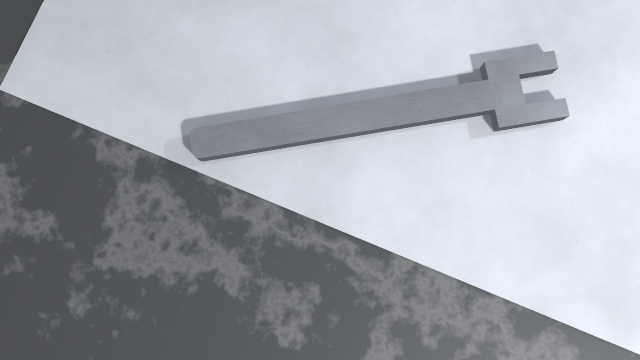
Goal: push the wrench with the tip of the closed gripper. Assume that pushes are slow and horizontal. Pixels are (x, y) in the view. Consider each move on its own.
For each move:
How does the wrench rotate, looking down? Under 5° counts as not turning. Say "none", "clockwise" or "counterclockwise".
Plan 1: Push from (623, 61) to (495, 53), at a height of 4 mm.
counterclockwise
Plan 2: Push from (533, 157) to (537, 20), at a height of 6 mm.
counterclockwise
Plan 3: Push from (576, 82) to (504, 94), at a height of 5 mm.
none
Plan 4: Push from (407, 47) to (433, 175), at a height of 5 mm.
clockwise
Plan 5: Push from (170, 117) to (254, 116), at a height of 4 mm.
none
